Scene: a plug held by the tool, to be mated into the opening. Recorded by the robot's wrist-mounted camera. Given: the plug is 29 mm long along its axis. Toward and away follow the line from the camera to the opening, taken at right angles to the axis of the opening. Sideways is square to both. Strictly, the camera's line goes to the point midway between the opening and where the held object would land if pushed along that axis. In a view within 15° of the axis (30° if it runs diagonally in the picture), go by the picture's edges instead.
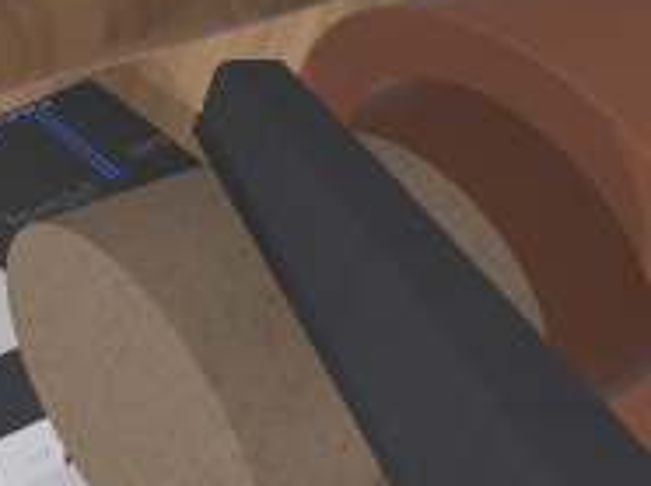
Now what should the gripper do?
It's lined up and straight, so push it straight in.
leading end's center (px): (408, 271)
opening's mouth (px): (482, 236)
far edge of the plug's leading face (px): (334, 305)
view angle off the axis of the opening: 52 degrees
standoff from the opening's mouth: 7.8 mm
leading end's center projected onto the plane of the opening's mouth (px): (480, 237)
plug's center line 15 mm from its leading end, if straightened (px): (262, 339)
